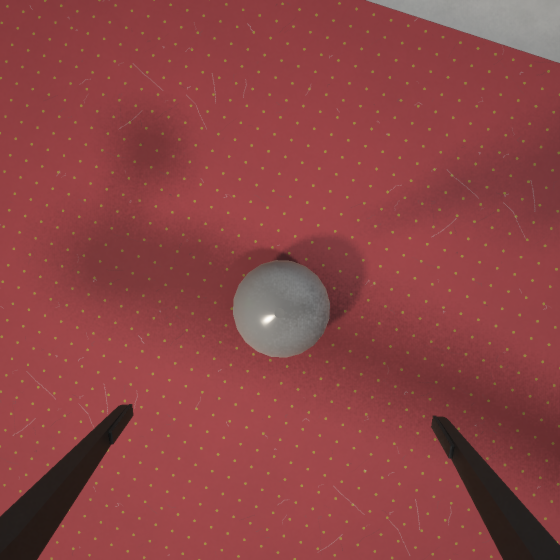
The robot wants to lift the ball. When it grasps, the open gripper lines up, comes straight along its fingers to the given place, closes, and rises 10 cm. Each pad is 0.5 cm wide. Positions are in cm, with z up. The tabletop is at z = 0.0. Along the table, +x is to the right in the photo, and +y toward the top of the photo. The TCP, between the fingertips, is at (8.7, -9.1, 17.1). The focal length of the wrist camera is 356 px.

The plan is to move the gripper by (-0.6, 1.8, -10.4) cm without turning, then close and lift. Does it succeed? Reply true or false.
false

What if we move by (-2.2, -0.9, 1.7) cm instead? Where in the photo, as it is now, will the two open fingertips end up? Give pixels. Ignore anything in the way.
(38, 457) and (379, 472)

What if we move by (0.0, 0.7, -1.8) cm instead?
(153, 375) and (413, 384)
